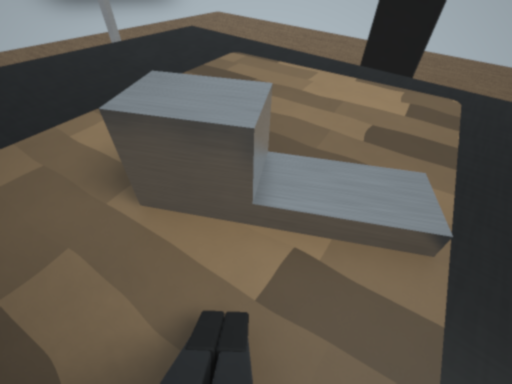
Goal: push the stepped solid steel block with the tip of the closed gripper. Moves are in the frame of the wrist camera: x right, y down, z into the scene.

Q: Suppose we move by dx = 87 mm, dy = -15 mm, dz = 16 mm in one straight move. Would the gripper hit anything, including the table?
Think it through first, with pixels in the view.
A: Path of the gripper's tip: [224, 328] to [432, 272]
Height above the table: 9 mm to 11 mm
Nothing is in the way.
Answer: No.
